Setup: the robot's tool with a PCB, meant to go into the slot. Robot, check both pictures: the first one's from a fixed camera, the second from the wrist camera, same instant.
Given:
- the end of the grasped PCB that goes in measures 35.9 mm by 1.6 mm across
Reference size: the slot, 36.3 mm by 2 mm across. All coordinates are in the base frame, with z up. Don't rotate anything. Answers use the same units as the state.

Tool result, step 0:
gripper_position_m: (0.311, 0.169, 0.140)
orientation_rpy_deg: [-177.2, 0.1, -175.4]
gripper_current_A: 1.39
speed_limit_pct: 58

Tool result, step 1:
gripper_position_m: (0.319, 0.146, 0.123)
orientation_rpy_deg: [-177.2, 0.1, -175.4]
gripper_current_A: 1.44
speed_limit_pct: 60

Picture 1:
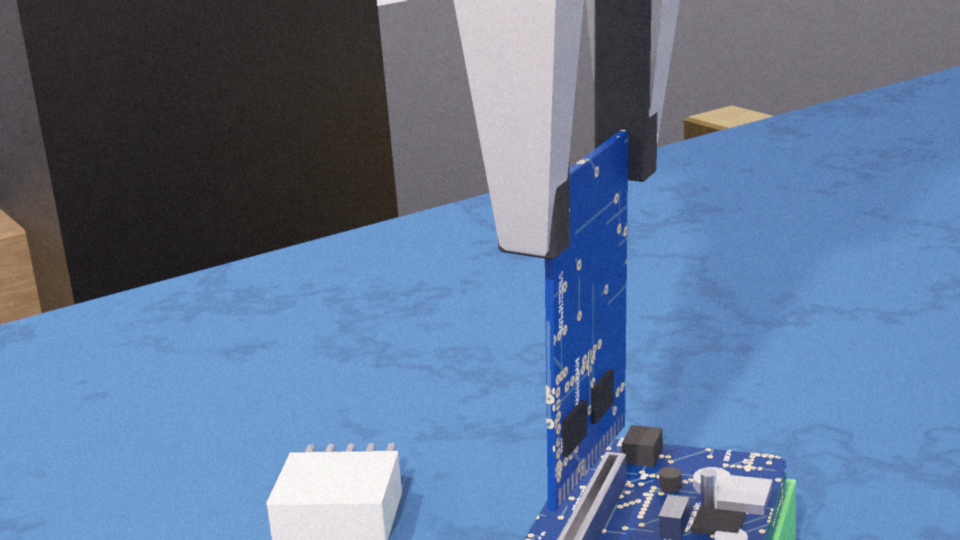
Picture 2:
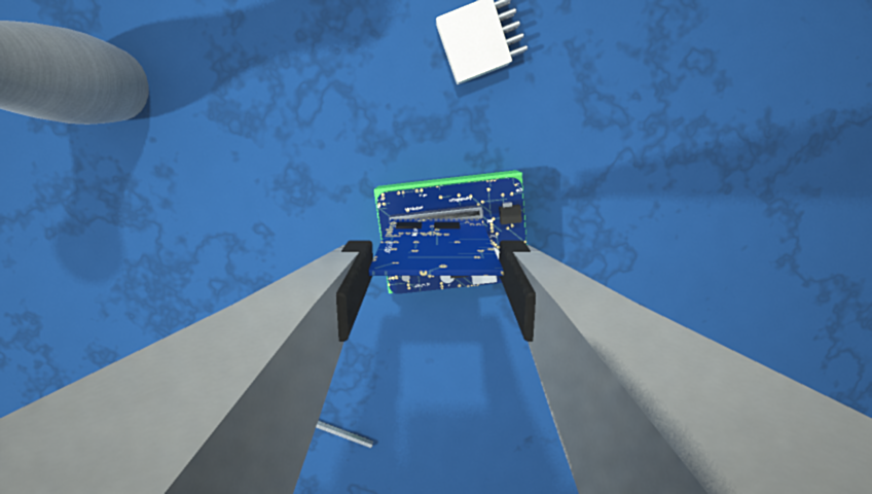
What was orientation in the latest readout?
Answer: [-177.2, 0.1, -175.4]
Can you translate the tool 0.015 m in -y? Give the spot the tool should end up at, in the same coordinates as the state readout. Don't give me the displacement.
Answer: (0.319, 0.131, 0.123)
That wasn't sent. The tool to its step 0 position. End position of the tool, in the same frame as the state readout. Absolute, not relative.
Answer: (0.311, 0.169, 0.140)
